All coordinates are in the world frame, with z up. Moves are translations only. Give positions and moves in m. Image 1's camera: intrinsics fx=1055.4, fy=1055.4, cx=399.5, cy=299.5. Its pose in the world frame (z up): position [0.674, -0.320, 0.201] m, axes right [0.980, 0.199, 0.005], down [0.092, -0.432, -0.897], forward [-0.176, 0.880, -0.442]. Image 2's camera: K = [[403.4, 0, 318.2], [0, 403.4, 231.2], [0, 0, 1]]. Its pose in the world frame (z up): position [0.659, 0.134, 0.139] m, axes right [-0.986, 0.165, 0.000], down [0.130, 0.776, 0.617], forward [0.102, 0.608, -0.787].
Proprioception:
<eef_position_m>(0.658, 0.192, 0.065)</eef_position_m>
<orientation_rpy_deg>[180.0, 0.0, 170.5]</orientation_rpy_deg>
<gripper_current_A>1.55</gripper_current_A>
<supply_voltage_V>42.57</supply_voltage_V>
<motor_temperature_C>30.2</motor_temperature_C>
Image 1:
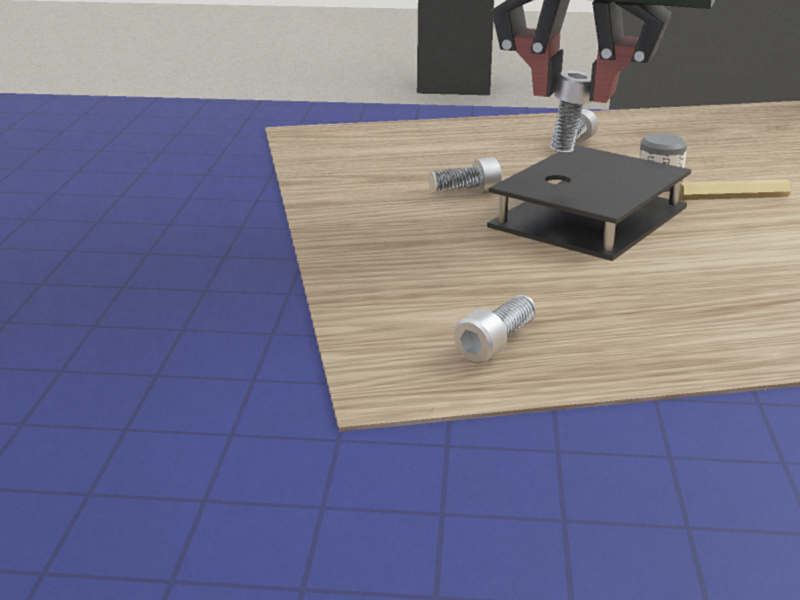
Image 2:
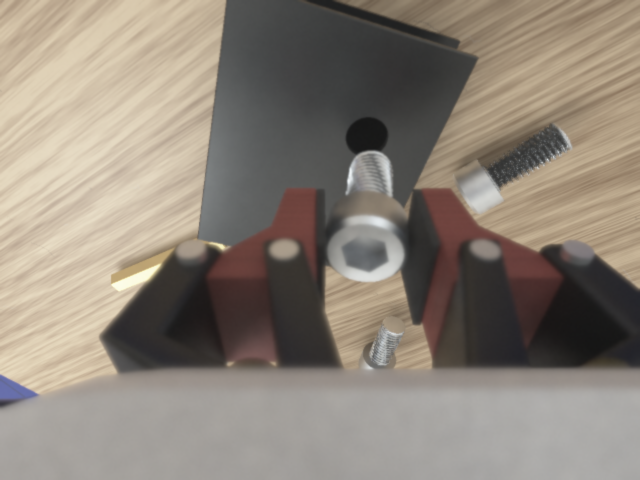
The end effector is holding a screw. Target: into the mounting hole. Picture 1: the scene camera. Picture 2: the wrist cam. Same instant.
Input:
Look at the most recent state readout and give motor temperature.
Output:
30.2 C

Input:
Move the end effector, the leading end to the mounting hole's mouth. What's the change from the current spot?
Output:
(0.000, -0.002, -0.015)

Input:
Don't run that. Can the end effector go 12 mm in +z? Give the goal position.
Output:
(0.658, 0.192, 0.077)
